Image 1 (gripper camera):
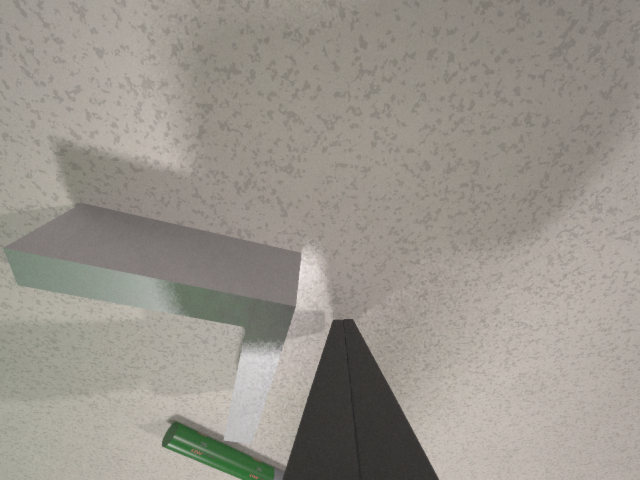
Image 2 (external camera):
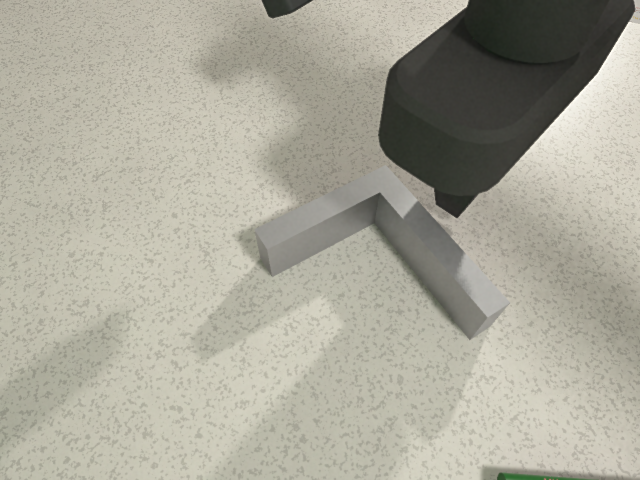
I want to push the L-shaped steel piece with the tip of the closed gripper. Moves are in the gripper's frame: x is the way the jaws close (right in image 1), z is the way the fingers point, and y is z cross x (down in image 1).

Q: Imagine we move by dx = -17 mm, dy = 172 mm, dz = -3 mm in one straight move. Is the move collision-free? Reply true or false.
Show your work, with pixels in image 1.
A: Path of the gripper's tip: [342, 328] to [314, 471]
Height above the table: 7 mm to 10 mm
Nothing is in the way.
Answer: true

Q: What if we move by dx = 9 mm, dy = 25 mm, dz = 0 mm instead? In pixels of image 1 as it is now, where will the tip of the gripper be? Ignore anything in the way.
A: [357, 358]
